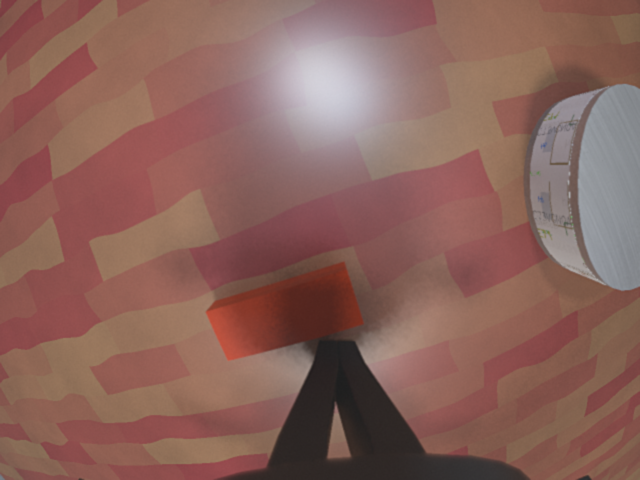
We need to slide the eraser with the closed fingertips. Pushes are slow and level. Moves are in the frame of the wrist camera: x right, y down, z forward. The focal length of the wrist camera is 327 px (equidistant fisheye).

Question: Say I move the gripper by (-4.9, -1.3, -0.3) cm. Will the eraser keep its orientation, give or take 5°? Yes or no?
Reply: No
